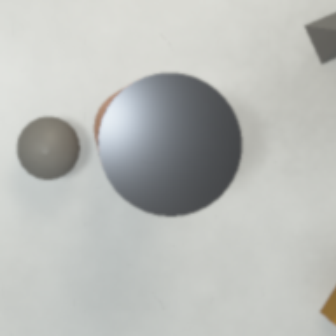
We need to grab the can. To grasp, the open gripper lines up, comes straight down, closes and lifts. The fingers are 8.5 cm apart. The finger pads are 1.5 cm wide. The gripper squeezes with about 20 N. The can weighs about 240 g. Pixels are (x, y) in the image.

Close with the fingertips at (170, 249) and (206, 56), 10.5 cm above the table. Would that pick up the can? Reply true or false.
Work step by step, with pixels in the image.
Way in: clear.
The fingers overlap it by 2.9 cm from their tips.
Width at the pads: 5.0 cm
Once gripped, the pads press on it about 15° from head-on.
Weight: about 240 g
Center of mass: (146, 133), 1.5 cm horizontally from the middle of where it's gripped
The pads can hold that.
Answer: true
